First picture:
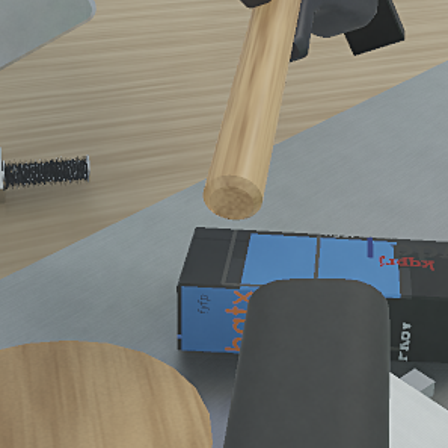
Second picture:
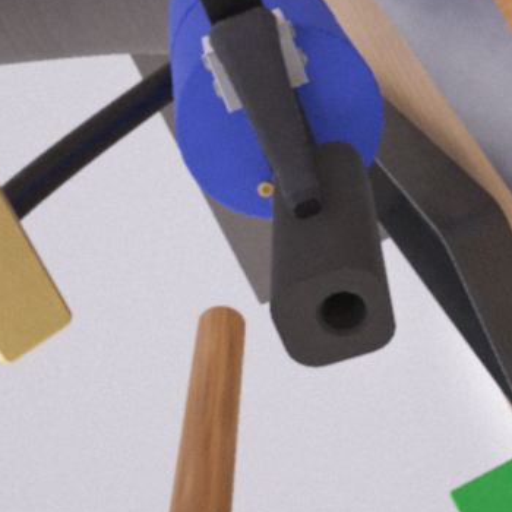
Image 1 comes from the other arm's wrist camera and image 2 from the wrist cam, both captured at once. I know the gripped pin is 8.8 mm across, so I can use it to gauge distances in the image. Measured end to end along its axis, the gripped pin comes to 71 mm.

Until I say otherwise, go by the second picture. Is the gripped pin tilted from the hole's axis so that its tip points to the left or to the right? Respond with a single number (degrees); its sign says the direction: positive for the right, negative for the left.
0
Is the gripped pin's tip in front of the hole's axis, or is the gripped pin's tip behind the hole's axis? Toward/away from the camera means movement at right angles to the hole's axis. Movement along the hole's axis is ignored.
in front
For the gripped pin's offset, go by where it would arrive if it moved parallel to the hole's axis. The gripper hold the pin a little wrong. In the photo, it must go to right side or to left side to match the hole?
Right side
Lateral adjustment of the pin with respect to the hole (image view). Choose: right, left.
Right
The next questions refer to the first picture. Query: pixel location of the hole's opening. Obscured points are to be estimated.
(317, 343)
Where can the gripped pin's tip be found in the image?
(231, 203)
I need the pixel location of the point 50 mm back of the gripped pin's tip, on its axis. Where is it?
(272, 26)
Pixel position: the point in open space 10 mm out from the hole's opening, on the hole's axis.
(321, 294)
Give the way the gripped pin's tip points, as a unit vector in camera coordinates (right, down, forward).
[-0.01, 0.60, -0.80]
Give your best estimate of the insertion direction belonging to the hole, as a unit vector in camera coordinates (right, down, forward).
[0.01, 0.59, -0.81]
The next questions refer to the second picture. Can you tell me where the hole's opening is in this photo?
(343, 313)
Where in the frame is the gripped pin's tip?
(222, 321)
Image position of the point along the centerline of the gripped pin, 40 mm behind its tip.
(203, 488)
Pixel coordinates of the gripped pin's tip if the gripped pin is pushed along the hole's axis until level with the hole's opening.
(225, 293)
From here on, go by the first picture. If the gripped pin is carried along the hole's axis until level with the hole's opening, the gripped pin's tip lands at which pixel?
(222, 247)
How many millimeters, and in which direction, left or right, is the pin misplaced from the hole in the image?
15.5 mm, left
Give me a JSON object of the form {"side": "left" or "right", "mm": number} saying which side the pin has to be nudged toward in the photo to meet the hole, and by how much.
{"side": "right", "mm": 15.5}
